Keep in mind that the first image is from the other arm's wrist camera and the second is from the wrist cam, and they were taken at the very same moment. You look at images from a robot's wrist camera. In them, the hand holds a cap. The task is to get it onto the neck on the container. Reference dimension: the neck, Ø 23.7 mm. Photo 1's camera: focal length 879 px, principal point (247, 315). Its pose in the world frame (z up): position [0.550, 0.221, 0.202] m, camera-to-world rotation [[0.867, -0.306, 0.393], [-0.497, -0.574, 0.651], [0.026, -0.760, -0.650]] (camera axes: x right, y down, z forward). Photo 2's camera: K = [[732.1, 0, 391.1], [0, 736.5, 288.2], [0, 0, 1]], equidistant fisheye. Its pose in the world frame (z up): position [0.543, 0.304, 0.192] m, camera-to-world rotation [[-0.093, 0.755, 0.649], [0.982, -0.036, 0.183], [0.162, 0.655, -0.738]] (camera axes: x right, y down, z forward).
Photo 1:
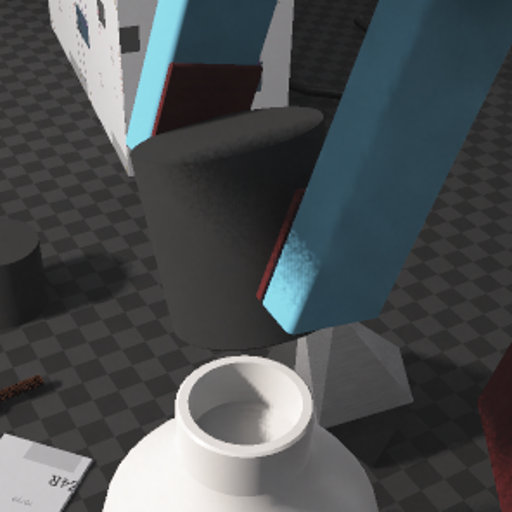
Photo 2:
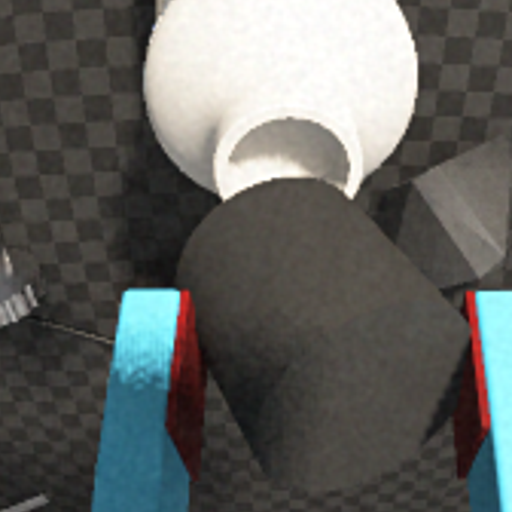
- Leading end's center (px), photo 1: (261, 308)
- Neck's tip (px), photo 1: (245, 401)
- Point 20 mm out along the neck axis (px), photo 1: (248, 311)
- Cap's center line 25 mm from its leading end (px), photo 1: (228, 146)
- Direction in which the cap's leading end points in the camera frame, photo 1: [0.19, 0.90, 0.40]
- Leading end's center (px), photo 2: (273, 267)
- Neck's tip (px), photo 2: (288, 172)
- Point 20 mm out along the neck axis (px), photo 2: (296, 251)
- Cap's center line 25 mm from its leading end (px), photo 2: (362, 393)
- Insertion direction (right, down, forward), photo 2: [-0.16, -0.65, 0.74]
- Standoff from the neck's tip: 22.7 mm
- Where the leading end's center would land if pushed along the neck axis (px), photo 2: (268, 174)
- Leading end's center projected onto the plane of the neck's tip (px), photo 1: (256, 412)
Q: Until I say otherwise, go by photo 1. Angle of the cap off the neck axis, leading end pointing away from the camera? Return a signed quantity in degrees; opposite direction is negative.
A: -16
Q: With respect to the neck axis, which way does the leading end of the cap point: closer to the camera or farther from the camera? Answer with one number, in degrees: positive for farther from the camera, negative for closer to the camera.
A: -16
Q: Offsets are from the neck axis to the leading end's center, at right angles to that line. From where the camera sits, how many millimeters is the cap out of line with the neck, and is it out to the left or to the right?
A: 2.0 mm, to the right
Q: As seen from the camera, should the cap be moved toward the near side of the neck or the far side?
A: far
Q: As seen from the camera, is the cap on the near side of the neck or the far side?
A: near
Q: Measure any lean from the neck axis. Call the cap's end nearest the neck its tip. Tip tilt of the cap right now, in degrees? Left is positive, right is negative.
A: -13°
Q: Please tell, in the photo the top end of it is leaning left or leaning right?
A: left
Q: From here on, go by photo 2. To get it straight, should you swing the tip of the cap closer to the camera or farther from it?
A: closer
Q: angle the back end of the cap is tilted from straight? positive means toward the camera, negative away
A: +2°
